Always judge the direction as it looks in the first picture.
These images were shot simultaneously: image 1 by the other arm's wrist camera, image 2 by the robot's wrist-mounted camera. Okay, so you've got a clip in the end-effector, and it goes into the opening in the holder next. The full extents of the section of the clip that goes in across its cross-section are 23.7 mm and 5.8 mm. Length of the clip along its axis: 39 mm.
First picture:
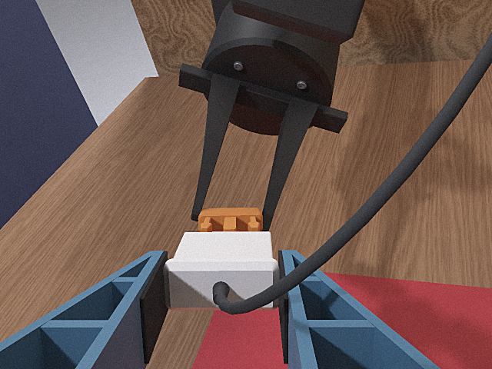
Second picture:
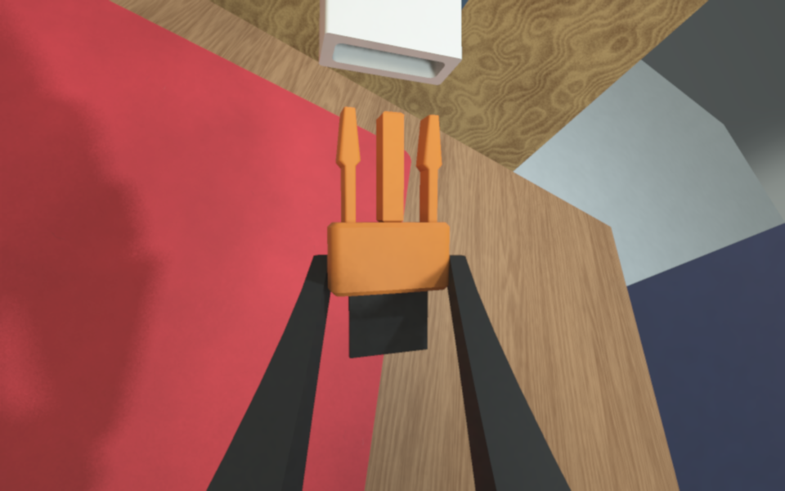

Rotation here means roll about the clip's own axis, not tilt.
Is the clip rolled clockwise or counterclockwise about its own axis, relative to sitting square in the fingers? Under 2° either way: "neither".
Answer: counterclockwise
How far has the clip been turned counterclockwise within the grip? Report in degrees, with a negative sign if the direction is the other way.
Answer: 17
